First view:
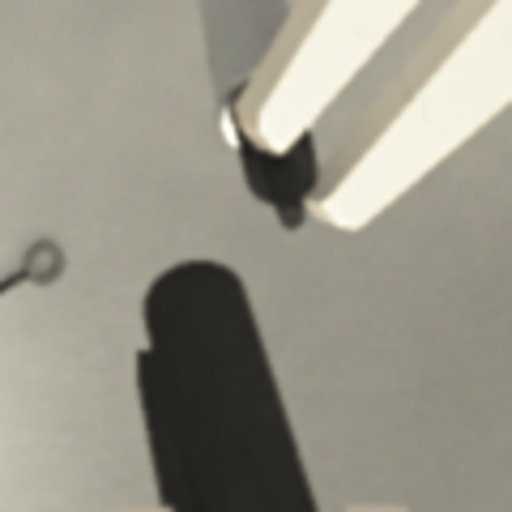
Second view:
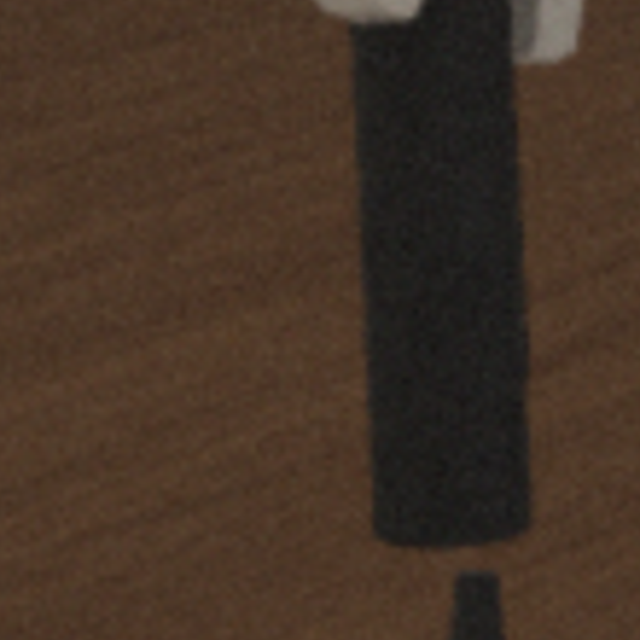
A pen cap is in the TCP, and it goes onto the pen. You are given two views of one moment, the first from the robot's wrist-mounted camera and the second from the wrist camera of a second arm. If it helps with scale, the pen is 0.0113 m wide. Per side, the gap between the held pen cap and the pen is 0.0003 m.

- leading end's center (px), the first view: (194, 303)
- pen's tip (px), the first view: (292, 218)
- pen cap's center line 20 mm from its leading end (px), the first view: (221, 402)
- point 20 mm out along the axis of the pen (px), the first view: (314, 311)
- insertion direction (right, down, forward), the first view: [-0.09, -0.37, 0.93]
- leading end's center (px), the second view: (453, 530)
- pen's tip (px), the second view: (477, 573)
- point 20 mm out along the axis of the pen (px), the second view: (477, 313)
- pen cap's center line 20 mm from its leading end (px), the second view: (441, 298)
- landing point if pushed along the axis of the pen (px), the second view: (453, 539)
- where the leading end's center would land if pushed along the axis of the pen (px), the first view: (194, 300)
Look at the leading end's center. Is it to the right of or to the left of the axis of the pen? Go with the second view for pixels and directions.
left
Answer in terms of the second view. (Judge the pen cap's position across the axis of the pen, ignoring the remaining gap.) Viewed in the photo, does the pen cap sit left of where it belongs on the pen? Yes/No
Yes
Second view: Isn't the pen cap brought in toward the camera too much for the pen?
No
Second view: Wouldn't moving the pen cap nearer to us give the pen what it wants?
Yes
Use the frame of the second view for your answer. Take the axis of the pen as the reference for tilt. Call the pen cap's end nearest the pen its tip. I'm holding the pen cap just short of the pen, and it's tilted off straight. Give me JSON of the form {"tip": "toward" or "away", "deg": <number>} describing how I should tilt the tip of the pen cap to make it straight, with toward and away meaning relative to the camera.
{"tip": "toward", "deg": 5}
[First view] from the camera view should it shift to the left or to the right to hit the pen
to the right
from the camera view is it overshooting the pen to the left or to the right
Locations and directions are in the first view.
to the left
